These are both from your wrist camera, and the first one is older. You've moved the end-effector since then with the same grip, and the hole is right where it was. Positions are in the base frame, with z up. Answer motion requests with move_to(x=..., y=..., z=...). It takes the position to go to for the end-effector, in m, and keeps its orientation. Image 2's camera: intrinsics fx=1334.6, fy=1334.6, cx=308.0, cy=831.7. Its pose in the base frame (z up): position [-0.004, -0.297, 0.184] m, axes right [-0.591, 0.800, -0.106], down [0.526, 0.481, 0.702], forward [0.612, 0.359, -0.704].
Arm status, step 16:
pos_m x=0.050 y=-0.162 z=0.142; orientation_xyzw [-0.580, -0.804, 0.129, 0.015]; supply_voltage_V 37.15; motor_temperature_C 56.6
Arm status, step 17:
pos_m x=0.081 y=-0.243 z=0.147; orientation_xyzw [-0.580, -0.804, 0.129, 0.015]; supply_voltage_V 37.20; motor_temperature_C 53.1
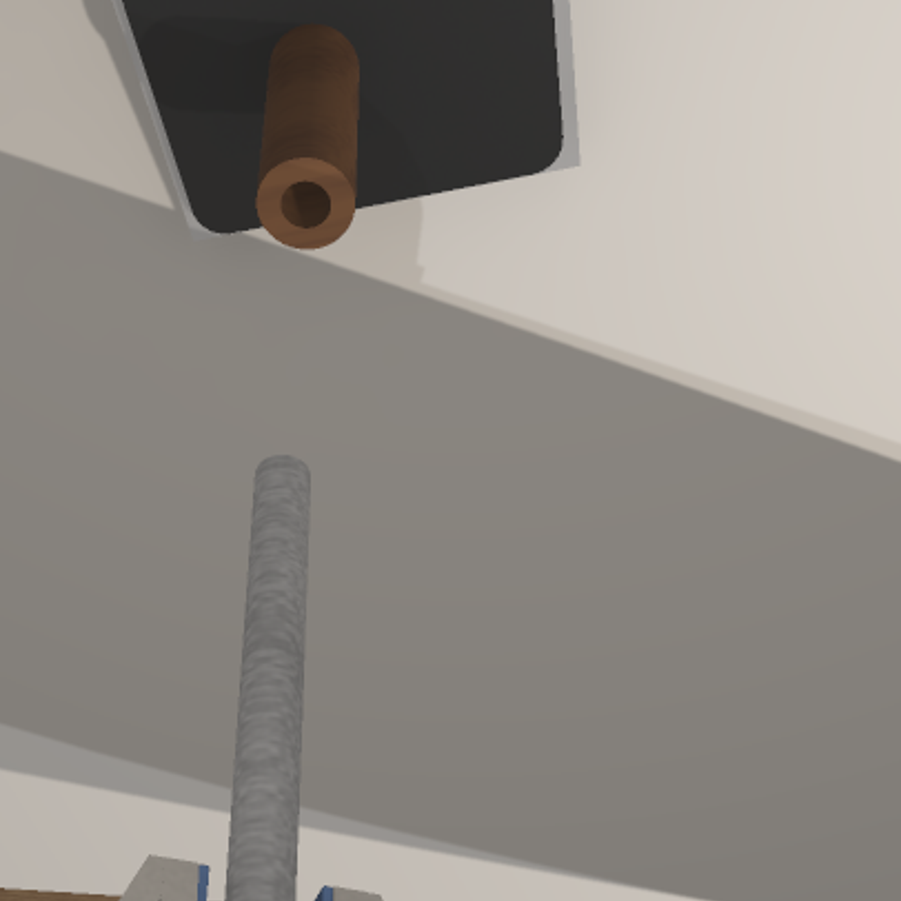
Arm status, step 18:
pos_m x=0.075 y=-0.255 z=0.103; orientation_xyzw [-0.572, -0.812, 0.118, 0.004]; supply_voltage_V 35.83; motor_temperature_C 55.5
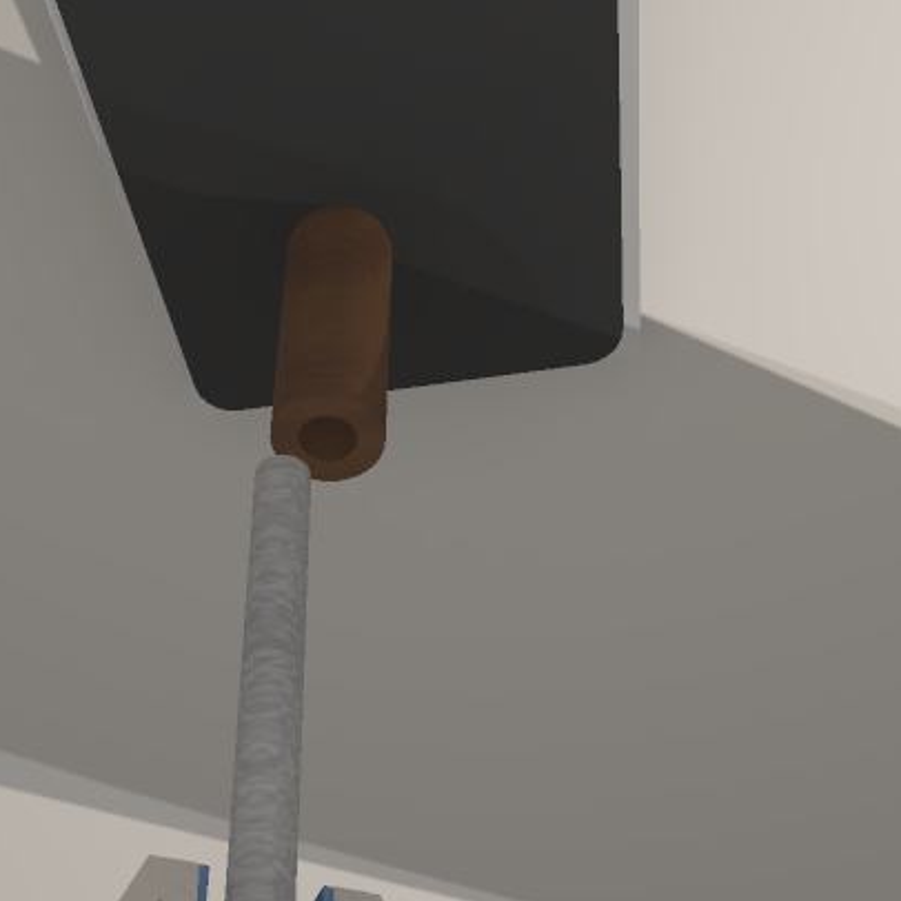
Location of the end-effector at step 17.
x=0.081 y=-0.243 z=0.147

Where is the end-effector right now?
x=0.075 y=-0.255 z=0.103
